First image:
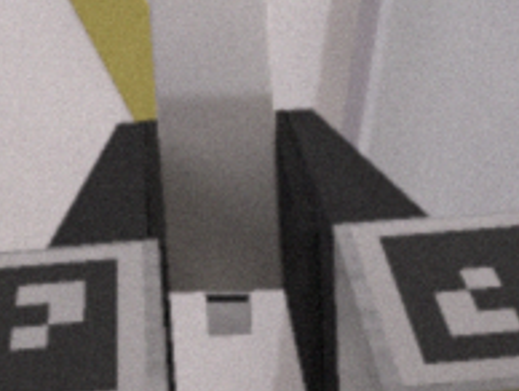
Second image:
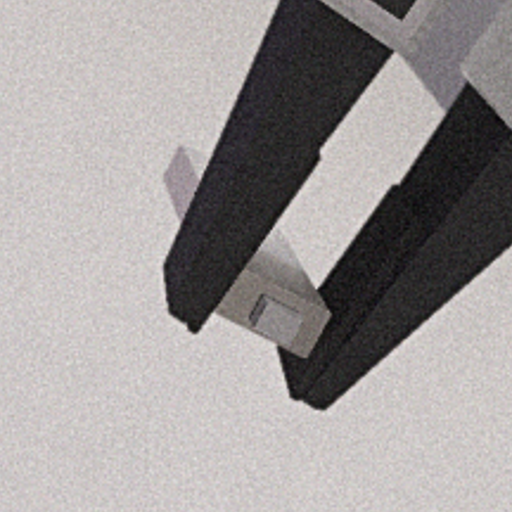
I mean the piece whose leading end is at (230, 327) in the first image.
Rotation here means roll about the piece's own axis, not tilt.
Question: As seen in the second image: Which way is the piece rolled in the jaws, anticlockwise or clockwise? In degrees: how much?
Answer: 7 degrees anticlockwise
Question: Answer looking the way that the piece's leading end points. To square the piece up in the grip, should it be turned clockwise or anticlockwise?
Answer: anticlockwise
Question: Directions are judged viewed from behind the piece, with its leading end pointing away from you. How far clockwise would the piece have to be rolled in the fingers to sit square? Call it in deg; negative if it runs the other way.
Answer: -7
